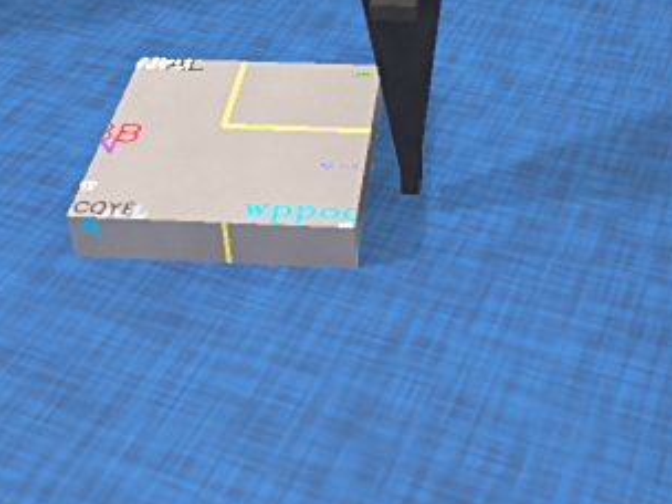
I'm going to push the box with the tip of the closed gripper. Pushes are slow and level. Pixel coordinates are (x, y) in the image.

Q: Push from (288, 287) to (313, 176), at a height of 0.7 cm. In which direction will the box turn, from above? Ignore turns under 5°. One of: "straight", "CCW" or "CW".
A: CCW
